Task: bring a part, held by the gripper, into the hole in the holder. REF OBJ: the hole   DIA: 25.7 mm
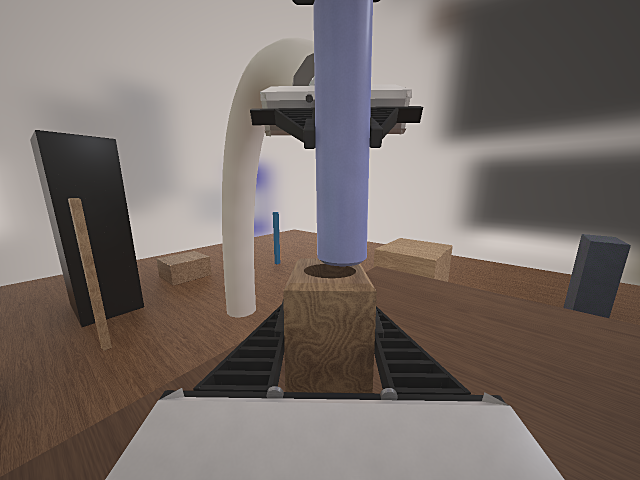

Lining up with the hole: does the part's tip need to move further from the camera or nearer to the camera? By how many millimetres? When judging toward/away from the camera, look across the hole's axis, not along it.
6 mm nearer
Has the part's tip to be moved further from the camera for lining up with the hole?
No
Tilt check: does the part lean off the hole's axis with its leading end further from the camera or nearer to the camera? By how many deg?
2° further
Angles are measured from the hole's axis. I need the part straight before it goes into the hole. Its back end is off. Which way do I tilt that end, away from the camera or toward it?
Away from the camera.
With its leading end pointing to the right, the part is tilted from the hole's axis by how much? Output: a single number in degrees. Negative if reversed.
1
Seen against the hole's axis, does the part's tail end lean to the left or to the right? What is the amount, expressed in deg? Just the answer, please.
1° left
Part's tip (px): [341, 260]
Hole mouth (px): [329, 270]
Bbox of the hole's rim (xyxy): [303, 263, 356, 278]
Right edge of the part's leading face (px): [362, 260]
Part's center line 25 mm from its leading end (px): [342, 211]
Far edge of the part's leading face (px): [341, 255]
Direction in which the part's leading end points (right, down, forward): [0.01, 0.98, 0.19]
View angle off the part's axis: 74°
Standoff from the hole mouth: 4 mm
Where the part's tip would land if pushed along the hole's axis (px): [341, 267]
